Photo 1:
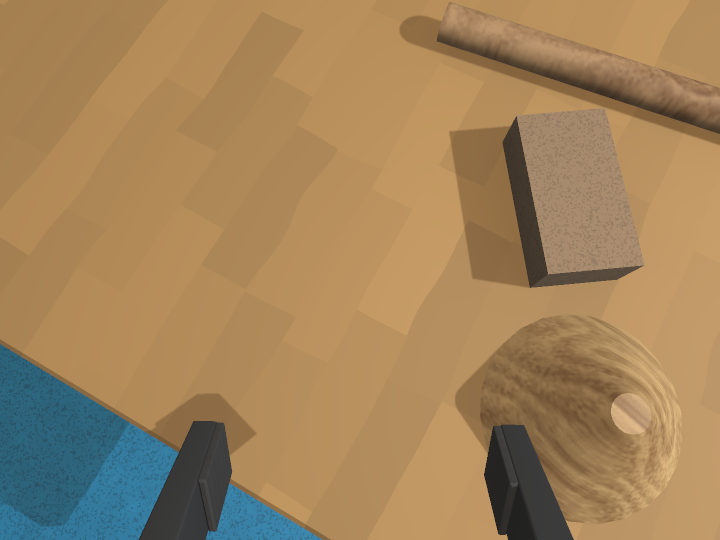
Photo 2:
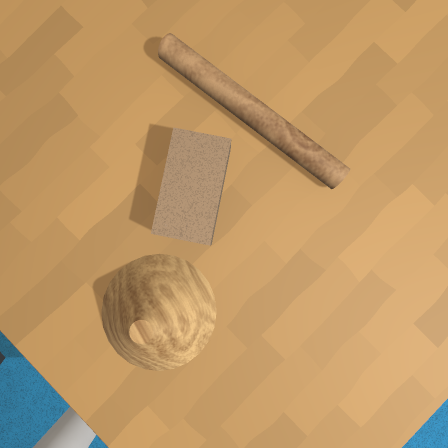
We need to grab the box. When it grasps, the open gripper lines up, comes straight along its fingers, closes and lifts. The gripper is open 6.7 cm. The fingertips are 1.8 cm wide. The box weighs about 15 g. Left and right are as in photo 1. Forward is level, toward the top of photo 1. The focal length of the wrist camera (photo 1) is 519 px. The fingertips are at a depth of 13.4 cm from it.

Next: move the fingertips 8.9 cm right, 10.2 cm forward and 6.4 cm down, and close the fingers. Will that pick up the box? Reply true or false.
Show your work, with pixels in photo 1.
Open fingertips: (486, 187) and (642, 189)
Their height above the table: 1.2 cm
Way in: clear.
The fingers overlap it by 2.5 cm from their tips.
Width at the pads: 4.0 cm
Once gripped, the pads press on it head-on.
Weight: about 15 g
Center of mass: (567, 198)
The pads can hold that.
Answer: true
